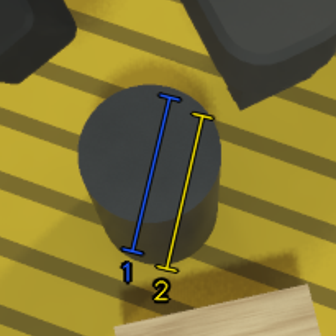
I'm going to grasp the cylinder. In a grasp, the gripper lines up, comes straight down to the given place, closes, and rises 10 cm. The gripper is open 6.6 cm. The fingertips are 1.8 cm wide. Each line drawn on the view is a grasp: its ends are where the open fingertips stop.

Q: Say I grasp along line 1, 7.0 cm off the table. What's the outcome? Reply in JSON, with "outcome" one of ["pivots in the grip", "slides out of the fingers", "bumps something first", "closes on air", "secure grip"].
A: {"outcome": "secure grip"}
